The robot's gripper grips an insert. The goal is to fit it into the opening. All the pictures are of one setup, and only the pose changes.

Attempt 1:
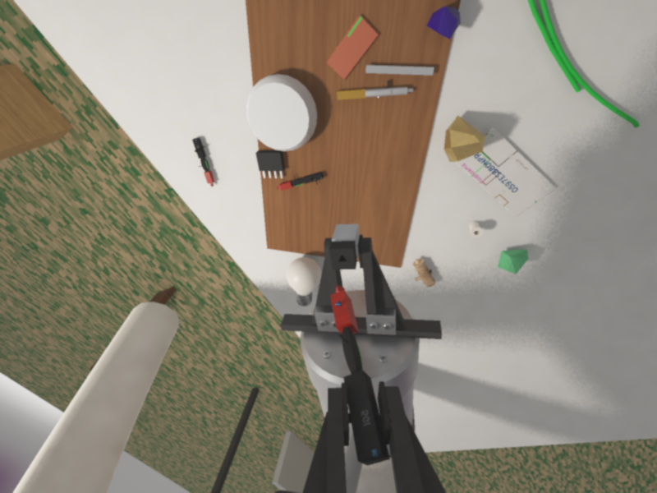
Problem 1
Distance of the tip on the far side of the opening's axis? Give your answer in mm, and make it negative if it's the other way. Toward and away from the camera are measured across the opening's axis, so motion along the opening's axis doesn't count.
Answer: 4.5

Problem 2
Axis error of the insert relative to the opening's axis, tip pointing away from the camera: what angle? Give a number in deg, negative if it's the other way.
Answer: -4

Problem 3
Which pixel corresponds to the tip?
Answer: (339, 287)

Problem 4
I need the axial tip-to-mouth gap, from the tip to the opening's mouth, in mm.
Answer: 15.2

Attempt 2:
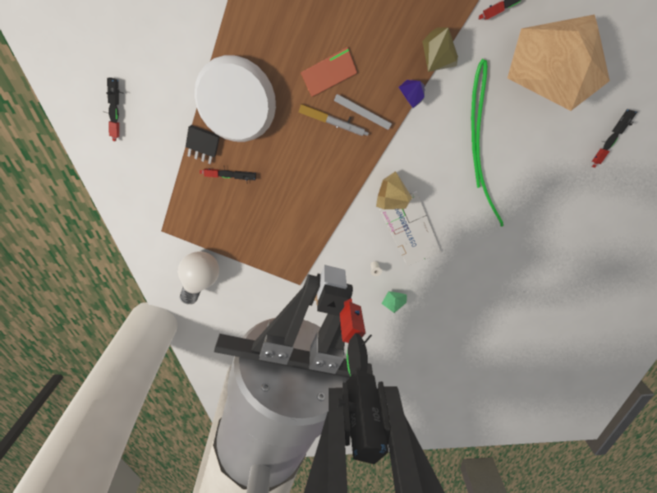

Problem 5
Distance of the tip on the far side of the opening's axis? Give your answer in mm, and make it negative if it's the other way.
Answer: -3.6

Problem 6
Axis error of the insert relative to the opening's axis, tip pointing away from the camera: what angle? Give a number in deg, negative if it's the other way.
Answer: 3

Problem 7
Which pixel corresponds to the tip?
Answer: (349, 301)

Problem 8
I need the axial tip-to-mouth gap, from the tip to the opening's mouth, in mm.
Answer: 2.1

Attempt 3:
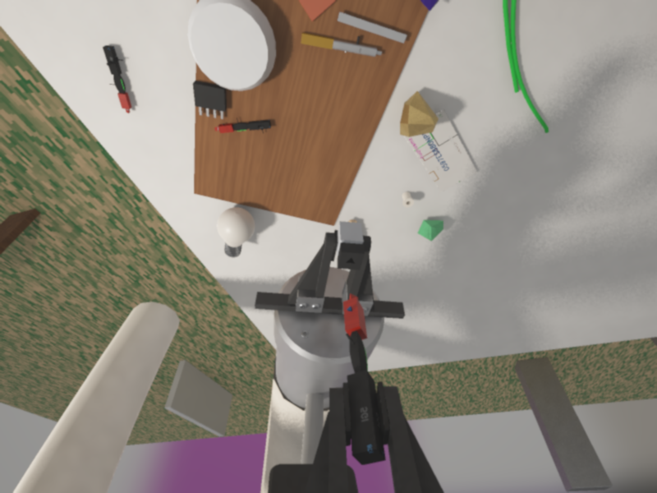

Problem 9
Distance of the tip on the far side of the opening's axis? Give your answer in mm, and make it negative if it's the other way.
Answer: 3.6

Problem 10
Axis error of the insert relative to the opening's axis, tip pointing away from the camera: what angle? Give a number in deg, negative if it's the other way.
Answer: 12

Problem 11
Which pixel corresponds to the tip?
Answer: (352, 296)

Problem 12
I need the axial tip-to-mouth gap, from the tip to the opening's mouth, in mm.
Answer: 18.7

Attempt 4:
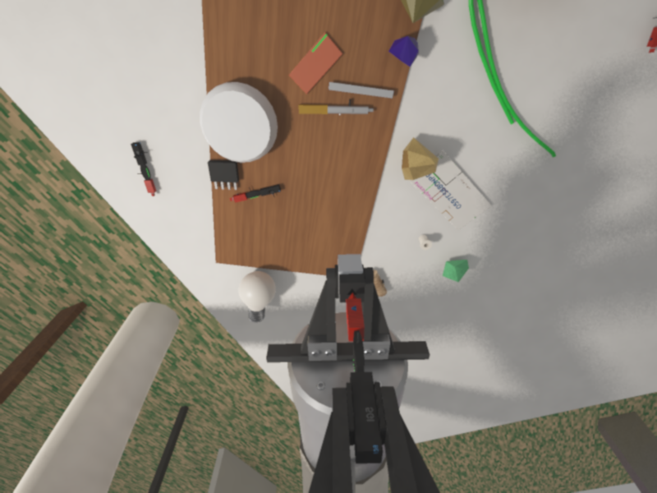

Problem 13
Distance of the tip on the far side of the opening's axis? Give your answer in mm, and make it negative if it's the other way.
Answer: 0.0

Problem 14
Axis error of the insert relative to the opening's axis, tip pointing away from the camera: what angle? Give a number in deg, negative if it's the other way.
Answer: 0

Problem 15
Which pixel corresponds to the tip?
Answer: (352, 296)

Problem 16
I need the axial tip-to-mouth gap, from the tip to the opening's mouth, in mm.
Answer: 2.6

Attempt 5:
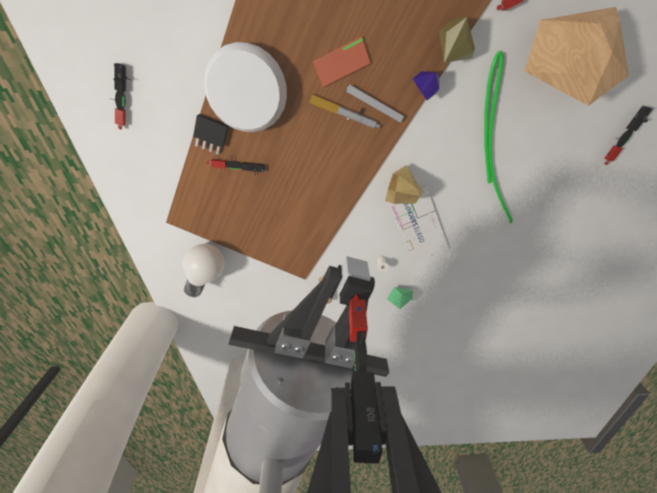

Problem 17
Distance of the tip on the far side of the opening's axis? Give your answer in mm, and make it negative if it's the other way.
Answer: -0.1

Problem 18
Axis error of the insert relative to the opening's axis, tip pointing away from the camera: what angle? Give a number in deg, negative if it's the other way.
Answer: 1

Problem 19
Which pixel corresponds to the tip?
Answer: (356, 297)

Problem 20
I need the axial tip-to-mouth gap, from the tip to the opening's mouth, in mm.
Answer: 0.4

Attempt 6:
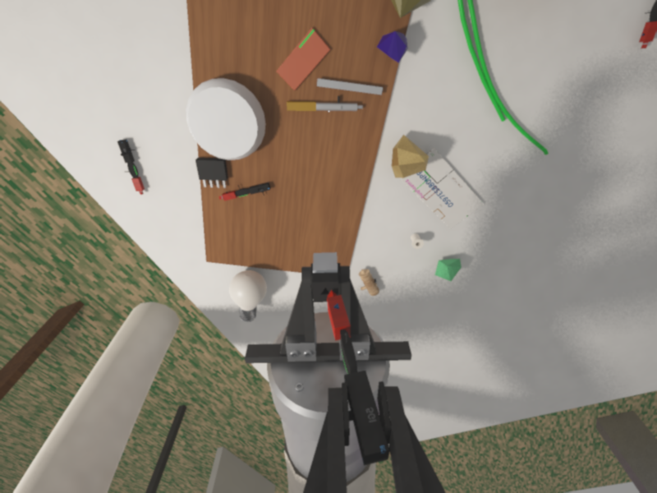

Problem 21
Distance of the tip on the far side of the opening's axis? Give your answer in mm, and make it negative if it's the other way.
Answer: 0.3

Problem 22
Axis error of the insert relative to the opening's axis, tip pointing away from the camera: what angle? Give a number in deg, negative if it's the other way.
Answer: -4

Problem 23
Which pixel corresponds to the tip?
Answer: (331, 293)

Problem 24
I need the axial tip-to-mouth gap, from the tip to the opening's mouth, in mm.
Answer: 0.6

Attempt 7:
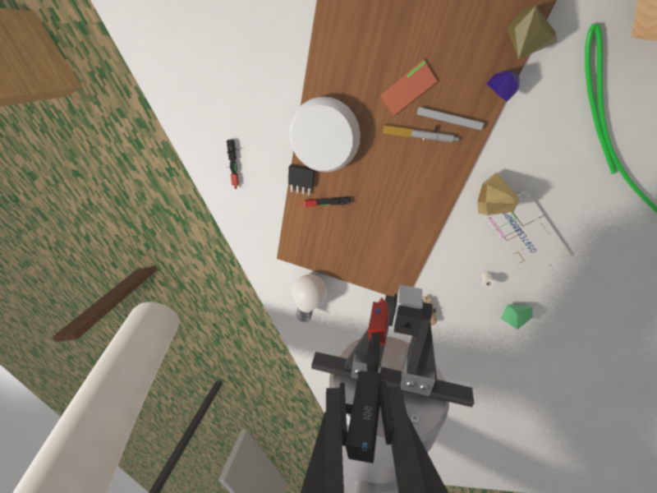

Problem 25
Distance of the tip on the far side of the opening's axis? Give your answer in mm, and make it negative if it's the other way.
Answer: -14.8

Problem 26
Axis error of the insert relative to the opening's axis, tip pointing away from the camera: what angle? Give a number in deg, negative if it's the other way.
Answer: 0

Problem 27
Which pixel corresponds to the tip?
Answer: (381, 300)

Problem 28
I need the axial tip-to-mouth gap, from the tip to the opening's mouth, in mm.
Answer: 0.9

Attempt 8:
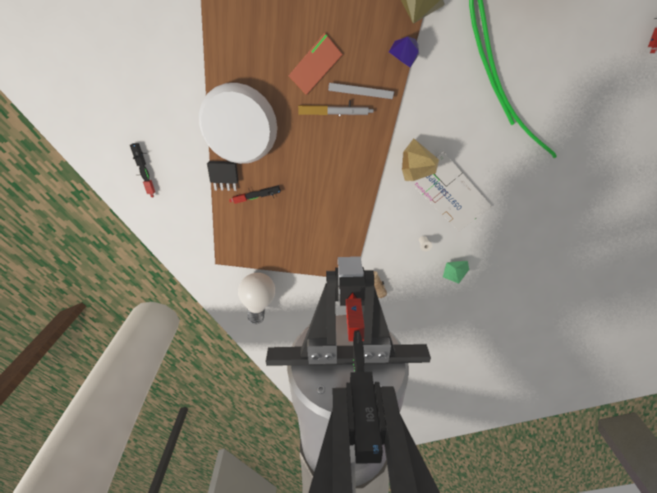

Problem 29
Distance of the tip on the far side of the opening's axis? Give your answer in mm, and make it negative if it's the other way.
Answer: 0.1

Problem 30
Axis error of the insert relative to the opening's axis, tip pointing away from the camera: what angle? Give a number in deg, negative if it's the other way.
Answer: 0

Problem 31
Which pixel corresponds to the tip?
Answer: (352, 296)

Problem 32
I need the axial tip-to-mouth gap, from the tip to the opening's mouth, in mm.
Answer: 0.3
